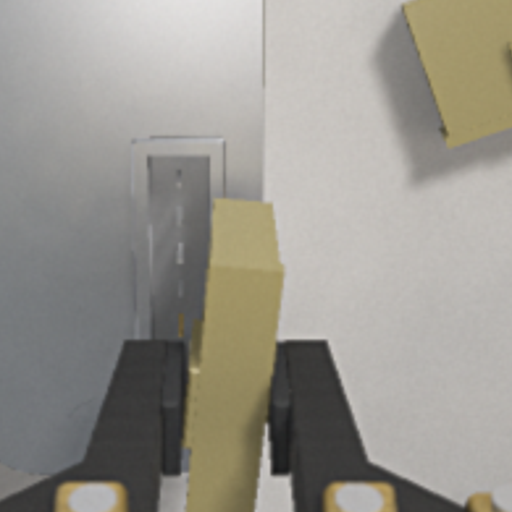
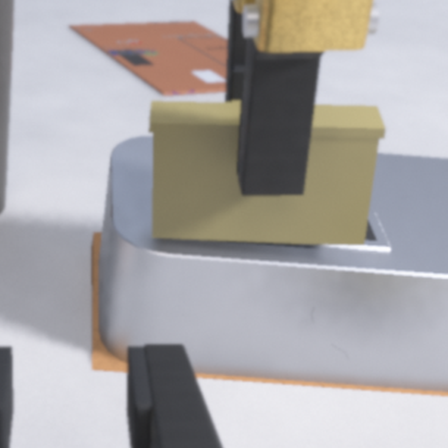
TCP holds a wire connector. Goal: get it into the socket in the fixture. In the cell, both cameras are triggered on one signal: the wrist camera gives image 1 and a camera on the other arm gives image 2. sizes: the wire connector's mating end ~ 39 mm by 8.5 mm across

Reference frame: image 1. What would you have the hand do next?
Tilt the wire connector's back end 2° right and 6° to the near side, pivoting on its leading end. Twist it 5° counterclockwise, as seen from its back end. Shift the wire connector 7.3 mm left and 5.4 mm to the near side. Then guide it straight in.
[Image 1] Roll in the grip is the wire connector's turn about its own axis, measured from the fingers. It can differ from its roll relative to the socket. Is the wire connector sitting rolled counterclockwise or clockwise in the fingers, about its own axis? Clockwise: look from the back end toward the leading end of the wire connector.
Clockwise
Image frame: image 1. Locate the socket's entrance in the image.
x=180, y=283
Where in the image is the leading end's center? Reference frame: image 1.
x=230, y=320
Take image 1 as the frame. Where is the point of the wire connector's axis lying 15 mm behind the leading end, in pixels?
x=230, y=373
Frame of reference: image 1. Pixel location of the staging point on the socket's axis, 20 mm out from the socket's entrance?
x=178, y=335
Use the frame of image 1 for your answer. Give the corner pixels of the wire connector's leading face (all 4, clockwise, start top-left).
x=213, y=196, x=272, y=202, x=245, y=433, x=191, y=429
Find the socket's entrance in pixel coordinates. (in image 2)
x=273, y=220
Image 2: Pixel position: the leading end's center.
x=255, y=230
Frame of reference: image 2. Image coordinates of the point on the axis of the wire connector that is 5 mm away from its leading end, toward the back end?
x=256, y=208
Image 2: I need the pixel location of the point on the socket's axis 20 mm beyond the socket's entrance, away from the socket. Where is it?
x=293, y=133
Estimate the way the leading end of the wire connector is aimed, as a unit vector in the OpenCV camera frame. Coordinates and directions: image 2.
[0.03, 0.87, 0.49]
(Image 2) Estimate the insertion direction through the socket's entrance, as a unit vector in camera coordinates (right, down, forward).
[-0.07, 0.85, 0.52]
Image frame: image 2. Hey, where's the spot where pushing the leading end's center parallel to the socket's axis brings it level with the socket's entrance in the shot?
x=253, y=240
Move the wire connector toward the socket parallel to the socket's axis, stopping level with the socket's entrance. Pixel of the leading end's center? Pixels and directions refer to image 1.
x=229, y=314
